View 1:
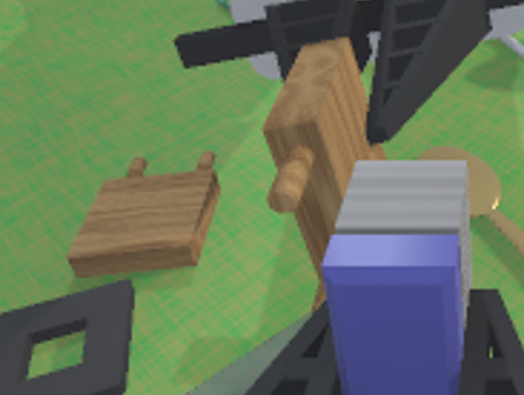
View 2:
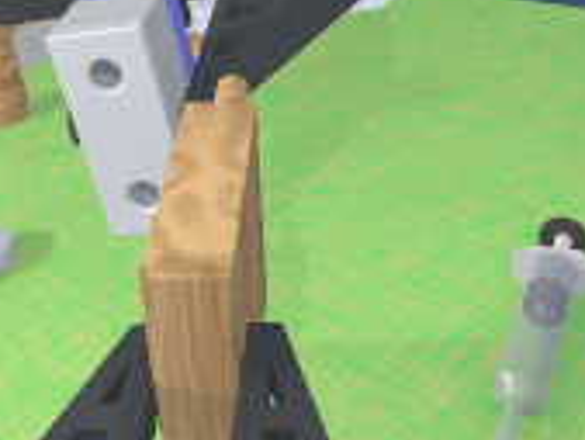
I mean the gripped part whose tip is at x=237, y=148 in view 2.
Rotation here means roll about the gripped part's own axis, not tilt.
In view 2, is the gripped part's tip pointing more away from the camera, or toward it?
Away
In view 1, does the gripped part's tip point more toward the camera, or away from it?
Toward
